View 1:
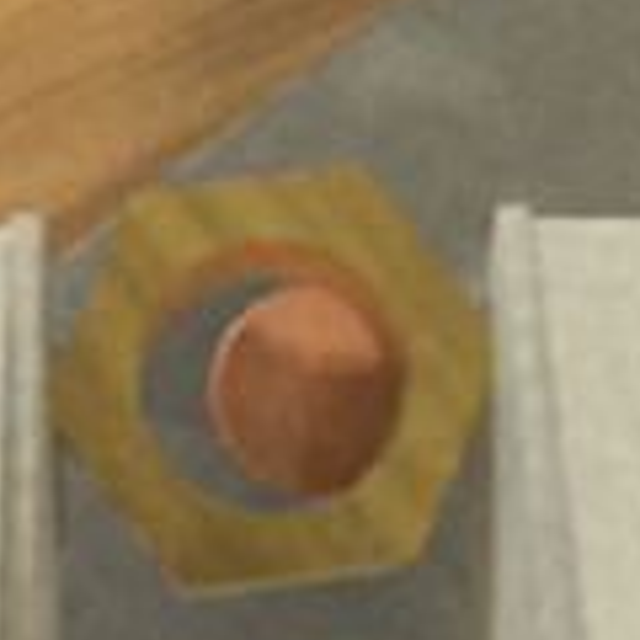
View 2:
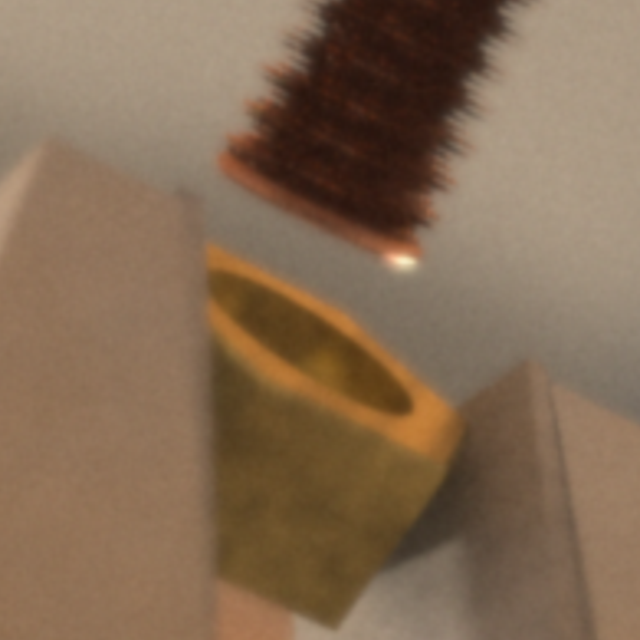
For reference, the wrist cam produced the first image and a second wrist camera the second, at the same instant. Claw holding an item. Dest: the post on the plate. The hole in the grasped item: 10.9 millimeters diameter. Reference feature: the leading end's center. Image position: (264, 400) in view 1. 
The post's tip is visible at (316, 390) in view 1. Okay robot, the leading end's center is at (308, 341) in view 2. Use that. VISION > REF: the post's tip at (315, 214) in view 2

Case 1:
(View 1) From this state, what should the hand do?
Tilt the item's rear end 3.4° left and 7.0° down in the image, pivoting on its leading end. Shift the item 0.22 cm right. Then guide it straight on.
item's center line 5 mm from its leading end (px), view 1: (268, 385)
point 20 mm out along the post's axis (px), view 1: (315, 390)
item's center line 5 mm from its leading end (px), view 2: (246, 435)
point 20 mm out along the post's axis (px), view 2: (114, 623)
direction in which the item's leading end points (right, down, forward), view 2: [0.52, -0.79, -0.33]
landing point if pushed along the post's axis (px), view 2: (361, 235)
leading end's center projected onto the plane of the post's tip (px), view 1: (267, 399)
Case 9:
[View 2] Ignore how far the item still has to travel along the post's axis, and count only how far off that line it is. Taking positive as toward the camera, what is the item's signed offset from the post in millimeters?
-0.8 mm
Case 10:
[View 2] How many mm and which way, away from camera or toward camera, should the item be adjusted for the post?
0.8 mm toward the camera.
